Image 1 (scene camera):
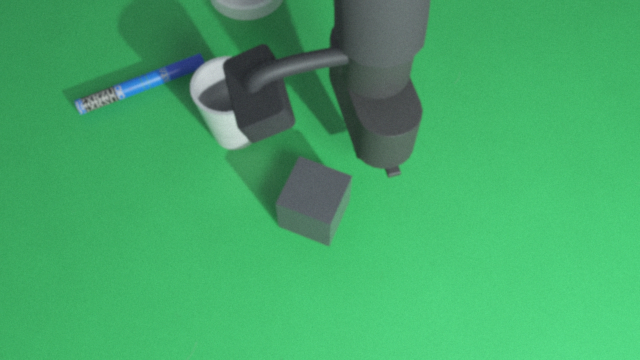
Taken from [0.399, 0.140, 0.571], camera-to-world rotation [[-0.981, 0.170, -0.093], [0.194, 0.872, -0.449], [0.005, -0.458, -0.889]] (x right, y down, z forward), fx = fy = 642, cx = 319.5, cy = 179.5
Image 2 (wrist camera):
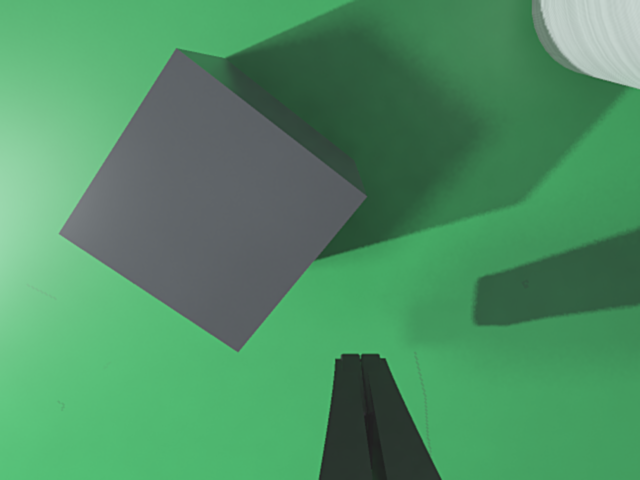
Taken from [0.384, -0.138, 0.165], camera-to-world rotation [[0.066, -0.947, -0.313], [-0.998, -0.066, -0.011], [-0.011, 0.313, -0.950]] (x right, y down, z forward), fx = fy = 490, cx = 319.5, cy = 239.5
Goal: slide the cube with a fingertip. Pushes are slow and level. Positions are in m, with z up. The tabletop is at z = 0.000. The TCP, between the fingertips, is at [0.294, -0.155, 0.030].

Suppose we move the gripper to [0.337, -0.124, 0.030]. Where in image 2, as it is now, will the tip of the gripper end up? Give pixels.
[266, 244]

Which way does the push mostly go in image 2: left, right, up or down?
up

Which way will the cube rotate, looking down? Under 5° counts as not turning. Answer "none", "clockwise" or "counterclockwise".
none
